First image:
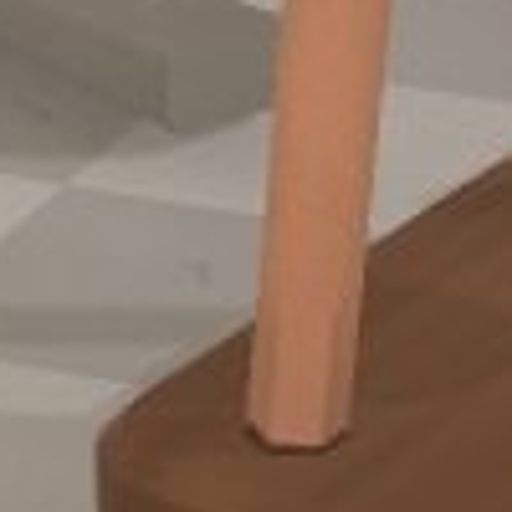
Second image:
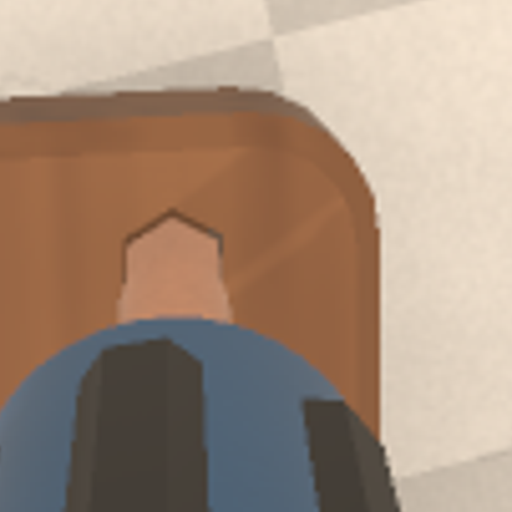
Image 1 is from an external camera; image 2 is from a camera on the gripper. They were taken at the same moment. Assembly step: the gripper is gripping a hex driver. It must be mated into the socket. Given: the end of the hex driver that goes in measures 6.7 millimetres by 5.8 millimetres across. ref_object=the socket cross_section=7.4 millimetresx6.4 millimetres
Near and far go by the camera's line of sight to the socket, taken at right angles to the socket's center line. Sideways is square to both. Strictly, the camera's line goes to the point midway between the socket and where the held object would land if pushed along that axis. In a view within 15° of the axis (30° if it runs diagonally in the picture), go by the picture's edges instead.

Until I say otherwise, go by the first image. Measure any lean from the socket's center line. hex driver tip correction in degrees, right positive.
5
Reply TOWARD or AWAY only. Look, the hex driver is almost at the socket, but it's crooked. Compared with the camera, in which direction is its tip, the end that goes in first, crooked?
AWAY
